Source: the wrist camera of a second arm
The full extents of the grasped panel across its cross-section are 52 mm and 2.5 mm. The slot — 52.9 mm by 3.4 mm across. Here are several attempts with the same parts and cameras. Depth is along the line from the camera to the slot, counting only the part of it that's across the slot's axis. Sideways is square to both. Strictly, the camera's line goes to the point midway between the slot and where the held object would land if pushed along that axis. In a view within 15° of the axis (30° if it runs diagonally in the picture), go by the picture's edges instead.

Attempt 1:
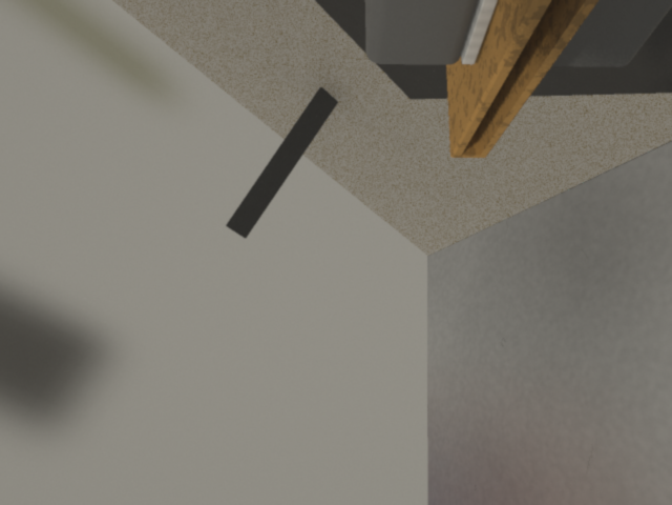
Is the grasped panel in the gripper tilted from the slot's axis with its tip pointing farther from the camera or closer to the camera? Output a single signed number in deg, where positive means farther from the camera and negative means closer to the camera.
+9.2
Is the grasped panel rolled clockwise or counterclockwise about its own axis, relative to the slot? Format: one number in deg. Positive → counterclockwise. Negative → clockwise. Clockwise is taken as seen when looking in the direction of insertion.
-26.0
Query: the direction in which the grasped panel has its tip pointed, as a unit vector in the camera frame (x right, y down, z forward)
[0.06, -0.94, 0.33]

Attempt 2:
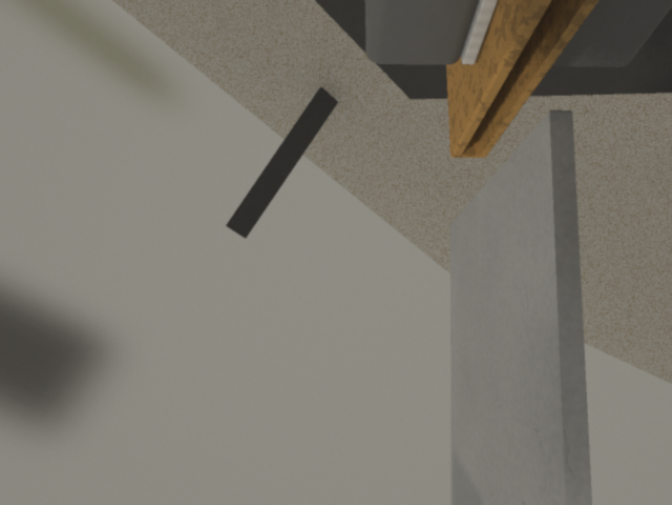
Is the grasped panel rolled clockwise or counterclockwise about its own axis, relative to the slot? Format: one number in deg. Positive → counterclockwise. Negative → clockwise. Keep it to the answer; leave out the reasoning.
-0.6
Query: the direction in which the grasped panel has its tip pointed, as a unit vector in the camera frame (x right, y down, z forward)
[0.04, -0.98, 0.18]

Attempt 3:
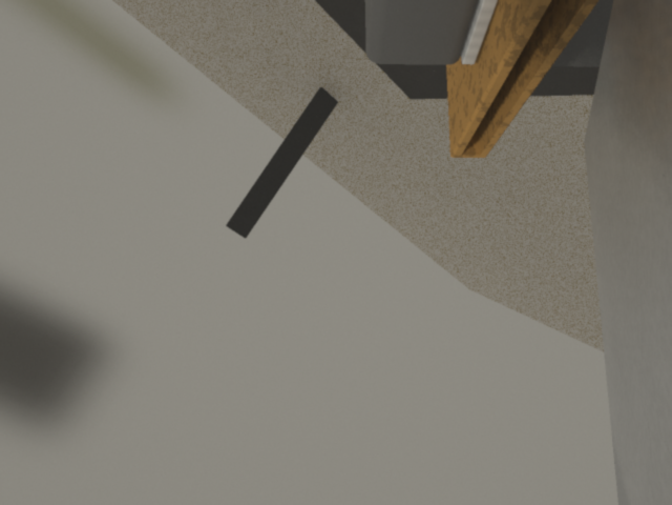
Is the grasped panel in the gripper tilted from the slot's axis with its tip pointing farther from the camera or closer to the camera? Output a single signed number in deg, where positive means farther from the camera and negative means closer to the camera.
0.0
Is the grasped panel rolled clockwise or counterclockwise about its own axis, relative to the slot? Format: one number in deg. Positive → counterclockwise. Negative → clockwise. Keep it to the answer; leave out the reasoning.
+20.3
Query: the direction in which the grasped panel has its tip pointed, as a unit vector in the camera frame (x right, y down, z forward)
[0.00, -0.98, 0.18]

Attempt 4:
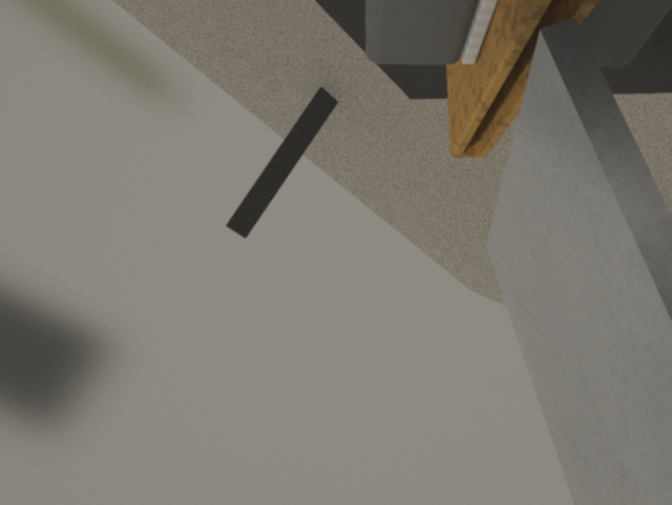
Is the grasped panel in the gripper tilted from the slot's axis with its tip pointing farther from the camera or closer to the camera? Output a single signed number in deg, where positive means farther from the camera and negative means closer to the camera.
+3.9
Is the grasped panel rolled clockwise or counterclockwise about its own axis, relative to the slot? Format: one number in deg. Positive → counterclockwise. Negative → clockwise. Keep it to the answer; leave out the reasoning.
+9.6
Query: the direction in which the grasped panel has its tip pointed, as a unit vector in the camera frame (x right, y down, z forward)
[-0.22, -0.92, 0.33]
